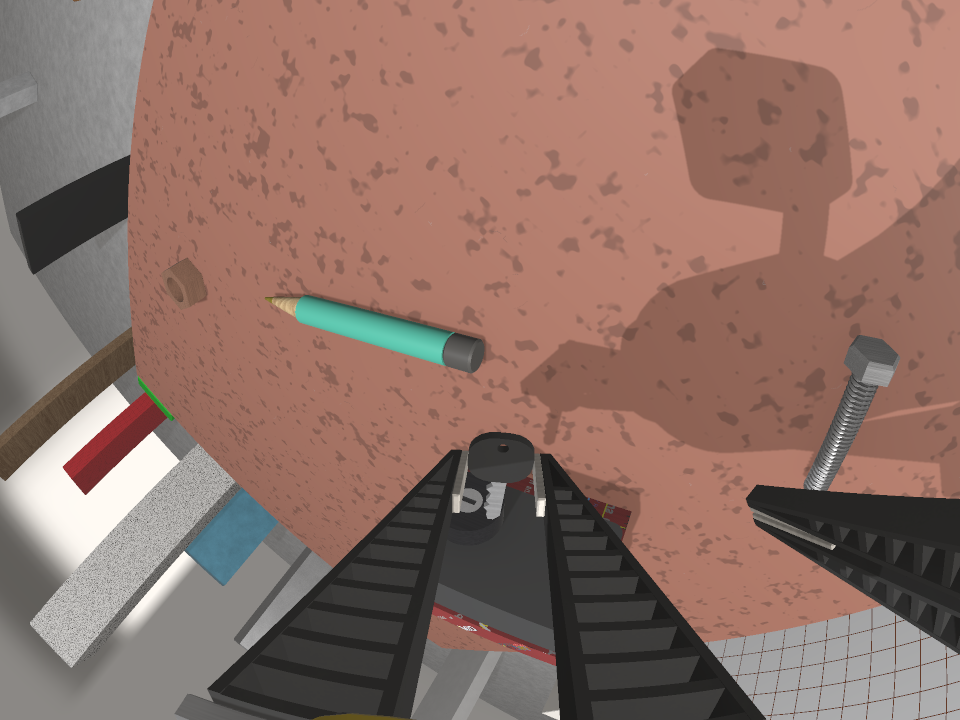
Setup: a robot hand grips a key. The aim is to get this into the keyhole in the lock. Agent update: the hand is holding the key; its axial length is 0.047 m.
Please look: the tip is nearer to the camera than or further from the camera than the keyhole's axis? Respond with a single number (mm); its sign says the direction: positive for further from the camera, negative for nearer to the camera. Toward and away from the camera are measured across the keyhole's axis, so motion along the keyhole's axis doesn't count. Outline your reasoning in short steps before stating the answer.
Tip at (490, 516), keyhole at (467, 500)
Gap along the axis ≈ 10.2 mm
Pushed straight in, it lands at (490, 529)
Its miss has a component of 30.2 px nearer to the camera
Scale that way ≈ 1.94 px/mm
Offset = 30.2 / 1.94 = 15.6 mm
=> -15.6
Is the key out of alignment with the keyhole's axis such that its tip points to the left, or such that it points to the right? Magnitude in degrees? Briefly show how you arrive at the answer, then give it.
Tip at (490, 516)
30 mm back along its center line: (498, 469)
If it were straight, that would be at (490, 471)
The difference has a component of 8.6 px to the right
At about 2.82 px/mm, that's 8.6 / 2.82 = 3.0 mm
Its tail end leans asin(3.0 / 30) = 6° that way, so its tip points to the left
=> left, 6°
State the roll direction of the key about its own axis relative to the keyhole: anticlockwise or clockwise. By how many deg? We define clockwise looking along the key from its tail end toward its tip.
anticlockwise, 22°
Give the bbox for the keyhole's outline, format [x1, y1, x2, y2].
[459, 495, 476, 505]
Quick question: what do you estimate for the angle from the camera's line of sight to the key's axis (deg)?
35°
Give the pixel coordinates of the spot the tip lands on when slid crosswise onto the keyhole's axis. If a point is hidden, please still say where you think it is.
(467, 486)
